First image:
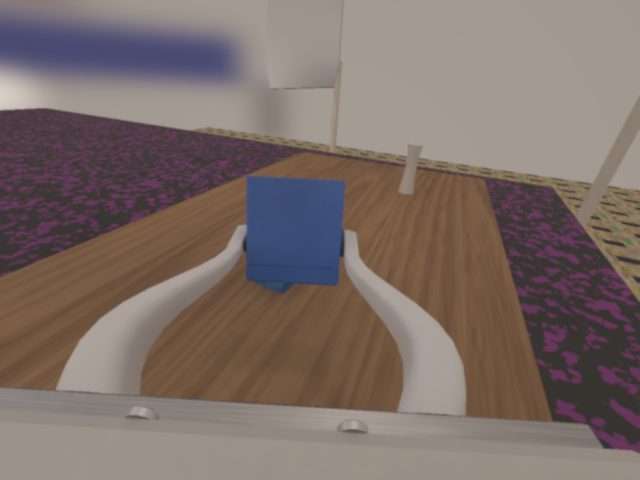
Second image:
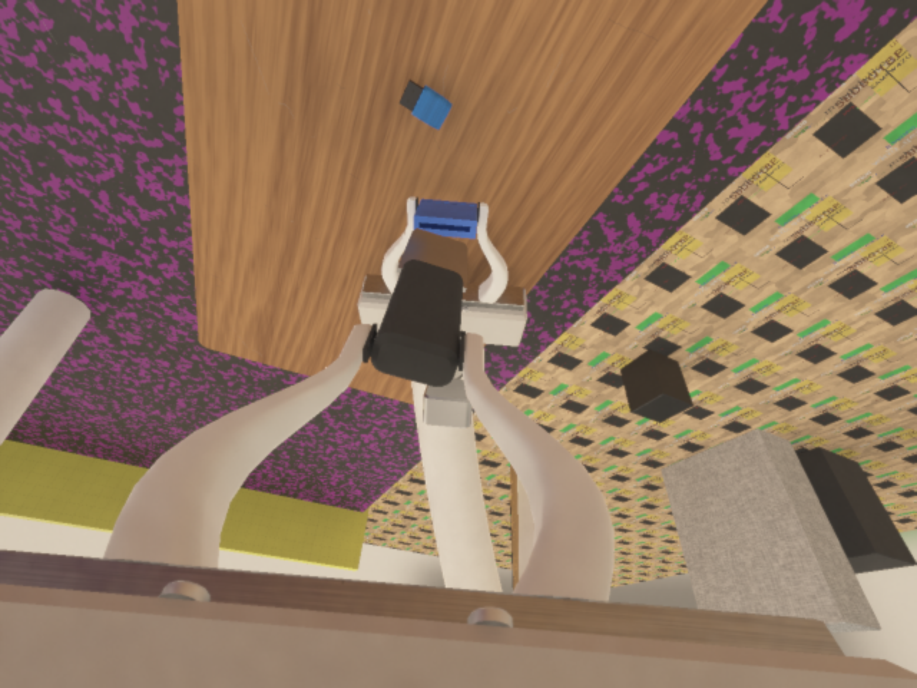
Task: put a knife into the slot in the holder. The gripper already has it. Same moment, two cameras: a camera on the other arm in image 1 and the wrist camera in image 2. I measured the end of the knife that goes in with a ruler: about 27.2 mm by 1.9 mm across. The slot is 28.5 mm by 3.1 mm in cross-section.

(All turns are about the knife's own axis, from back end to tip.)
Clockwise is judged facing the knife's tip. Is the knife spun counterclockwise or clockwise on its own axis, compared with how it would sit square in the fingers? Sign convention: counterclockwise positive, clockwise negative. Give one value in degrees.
13.2
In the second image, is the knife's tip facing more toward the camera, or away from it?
Away
